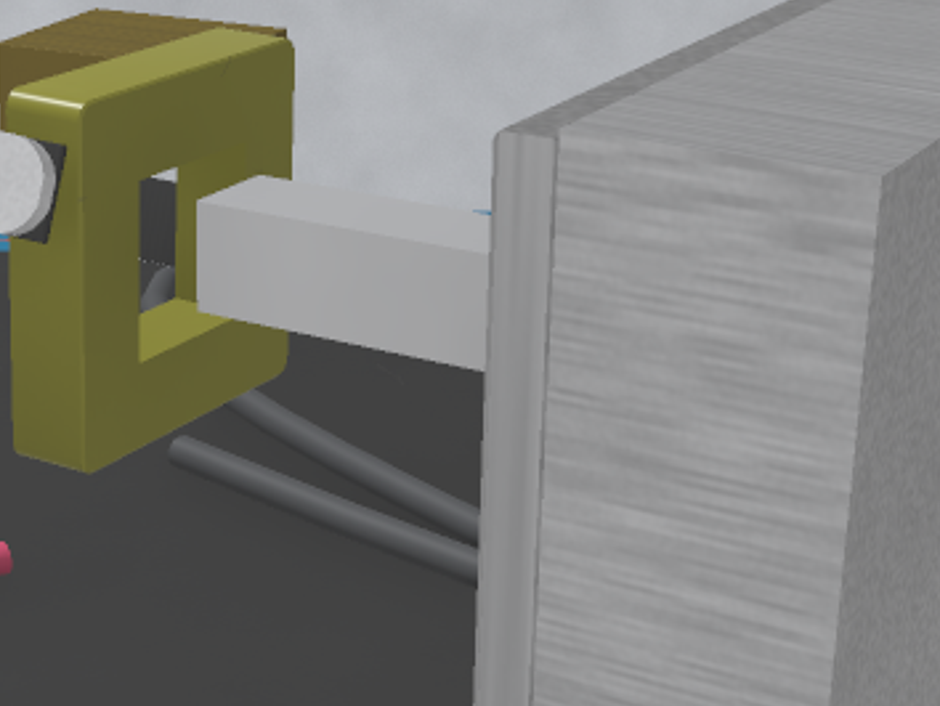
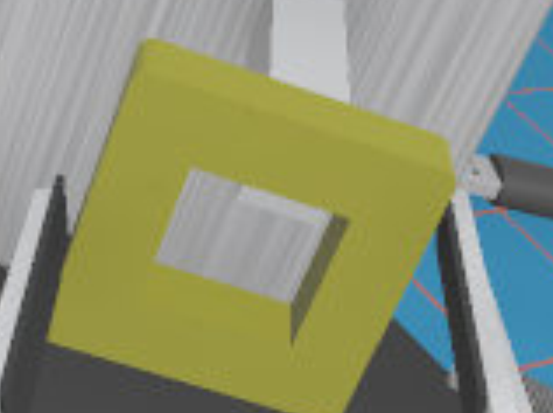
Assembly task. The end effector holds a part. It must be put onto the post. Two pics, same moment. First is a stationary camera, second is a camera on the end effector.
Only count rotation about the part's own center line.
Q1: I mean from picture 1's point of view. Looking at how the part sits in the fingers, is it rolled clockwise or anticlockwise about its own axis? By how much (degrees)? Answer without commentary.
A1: 20.7 degrees anticlockwise
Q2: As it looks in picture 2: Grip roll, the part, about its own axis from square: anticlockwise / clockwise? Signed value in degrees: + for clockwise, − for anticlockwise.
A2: 20.7
